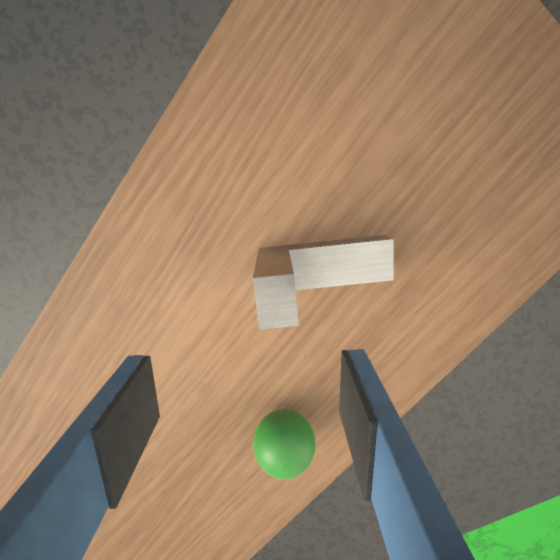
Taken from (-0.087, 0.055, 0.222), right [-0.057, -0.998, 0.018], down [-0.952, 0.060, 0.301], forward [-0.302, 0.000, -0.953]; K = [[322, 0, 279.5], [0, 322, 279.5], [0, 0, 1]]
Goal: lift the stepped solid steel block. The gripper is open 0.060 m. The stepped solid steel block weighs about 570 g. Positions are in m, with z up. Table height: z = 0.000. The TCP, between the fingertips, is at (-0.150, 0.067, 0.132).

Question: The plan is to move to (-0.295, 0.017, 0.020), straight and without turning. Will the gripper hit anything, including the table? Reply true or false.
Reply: true
